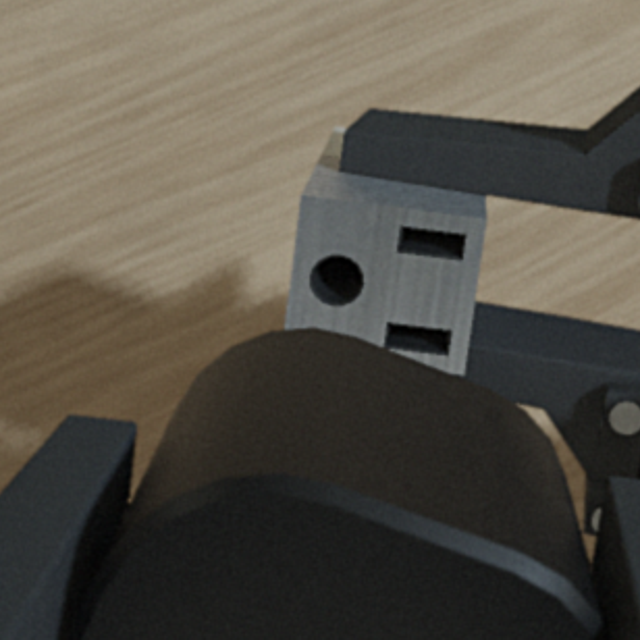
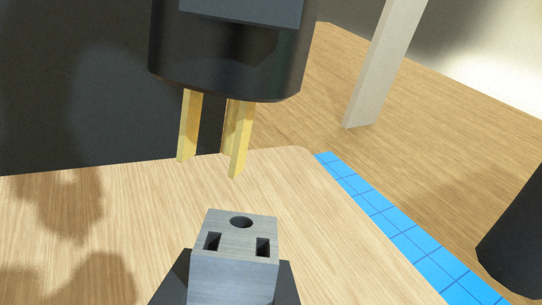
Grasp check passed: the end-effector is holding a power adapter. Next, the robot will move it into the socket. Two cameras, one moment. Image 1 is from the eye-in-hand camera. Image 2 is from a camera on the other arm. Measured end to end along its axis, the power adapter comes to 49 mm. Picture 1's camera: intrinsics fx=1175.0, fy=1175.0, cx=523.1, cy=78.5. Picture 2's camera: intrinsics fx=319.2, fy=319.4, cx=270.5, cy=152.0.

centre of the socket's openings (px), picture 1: [383, 286]
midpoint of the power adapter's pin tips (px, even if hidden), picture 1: [368, 414]
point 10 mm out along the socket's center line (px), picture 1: [377, 316]
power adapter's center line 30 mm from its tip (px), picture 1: [356, 561]
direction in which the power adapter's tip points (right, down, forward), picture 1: [-0.10, -0.13, 0.99]
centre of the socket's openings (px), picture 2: [239, 232]
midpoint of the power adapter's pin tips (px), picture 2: [219, 160]
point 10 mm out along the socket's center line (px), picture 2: [244, 199]
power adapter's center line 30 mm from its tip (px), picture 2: [240, 32]
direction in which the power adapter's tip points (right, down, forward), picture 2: [-0.20, 0.92, 0.32]
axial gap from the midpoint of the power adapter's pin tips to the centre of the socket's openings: 20 mm
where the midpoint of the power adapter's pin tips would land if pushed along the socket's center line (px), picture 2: [211, 230]
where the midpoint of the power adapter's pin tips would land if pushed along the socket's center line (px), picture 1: [381, 341]
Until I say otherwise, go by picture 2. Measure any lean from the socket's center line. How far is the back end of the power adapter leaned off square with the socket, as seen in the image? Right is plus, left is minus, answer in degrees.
3°
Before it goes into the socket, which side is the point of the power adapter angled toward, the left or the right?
It's angled toward the left.
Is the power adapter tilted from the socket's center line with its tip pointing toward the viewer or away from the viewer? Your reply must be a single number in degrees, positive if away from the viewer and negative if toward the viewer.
3
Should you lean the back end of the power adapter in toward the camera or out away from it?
away
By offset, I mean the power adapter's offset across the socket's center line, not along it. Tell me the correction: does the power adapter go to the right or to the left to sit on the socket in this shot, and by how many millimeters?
To the right, 7 millimeters
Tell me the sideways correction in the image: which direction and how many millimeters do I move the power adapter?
Right, 7 mm
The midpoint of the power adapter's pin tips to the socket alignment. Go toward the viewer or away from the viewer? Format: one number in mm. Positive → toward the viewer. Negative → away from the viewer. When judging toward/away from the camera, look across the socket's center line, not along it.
0
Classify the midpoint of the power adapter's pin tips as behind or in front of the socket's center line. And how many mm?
0 mm
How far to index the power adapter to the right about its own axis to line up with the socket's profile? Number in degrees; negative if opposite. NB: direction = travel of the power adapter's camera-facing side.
16
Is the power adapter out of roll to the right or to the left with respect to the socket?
left
